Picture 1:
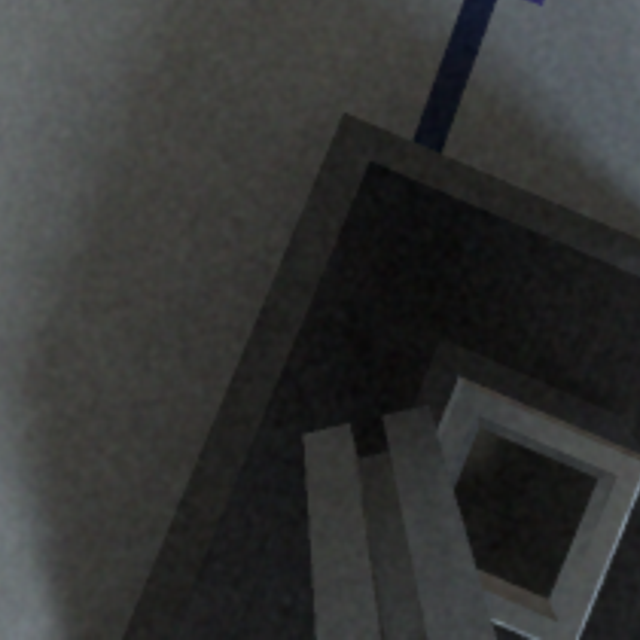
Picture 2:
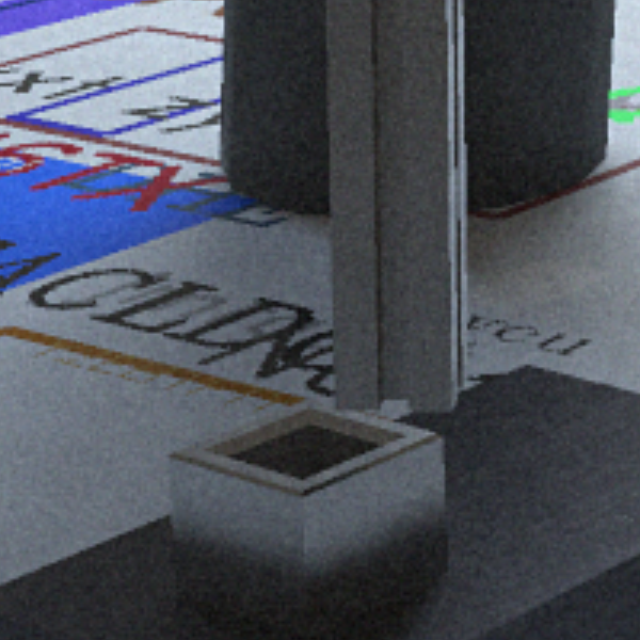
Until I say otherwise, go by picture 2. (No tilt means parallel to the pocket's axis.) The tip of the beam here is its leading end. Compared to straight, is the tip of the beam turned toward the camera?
Yes
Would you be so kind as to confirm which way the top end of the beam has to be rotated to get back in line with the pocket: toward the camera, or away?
Toward
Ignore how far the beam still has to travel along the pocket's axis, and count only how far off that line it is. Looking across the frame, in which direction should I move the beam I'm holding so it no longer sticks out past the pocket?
To the left.
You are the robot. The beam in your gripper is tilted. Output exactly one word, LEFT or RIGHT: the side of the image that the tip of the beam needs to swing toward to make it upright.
RIGHT
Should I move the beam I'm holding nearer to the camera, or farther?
I should move it farther.
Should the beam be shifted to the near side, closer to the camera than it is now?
No
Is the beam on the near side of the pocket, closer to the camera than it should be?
Yes
